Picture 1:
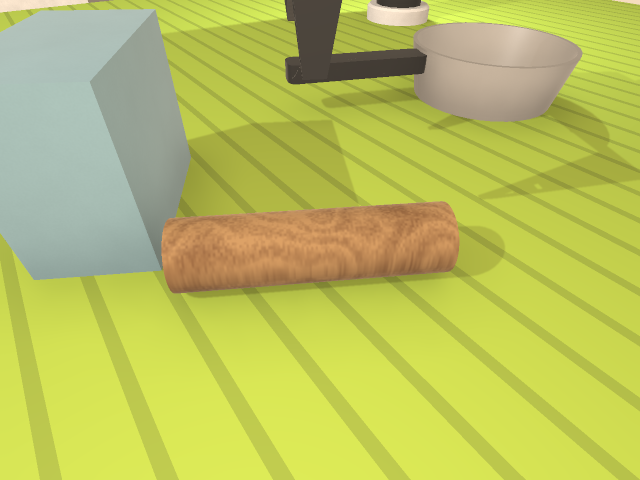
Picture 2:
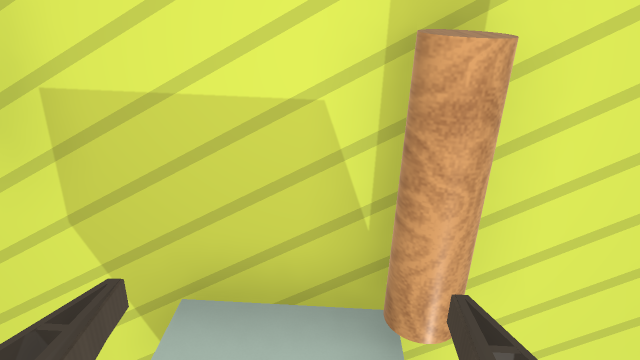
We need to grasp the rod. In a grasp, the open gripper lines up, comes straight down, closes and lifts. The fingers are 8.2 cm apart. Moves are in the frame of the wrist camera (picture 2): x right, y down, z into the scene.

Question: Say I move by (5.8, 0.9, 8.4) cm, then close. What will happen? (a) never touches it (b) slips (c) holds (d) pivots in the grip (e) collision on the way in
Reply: c

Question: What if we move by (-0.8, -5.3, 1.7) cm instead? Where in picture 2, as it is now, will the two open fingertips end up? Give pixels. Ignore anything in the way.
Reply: (125, 99) and (403, 109)

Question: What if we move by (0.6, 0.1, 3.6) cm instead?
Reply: (192, 267) and (435, 278)
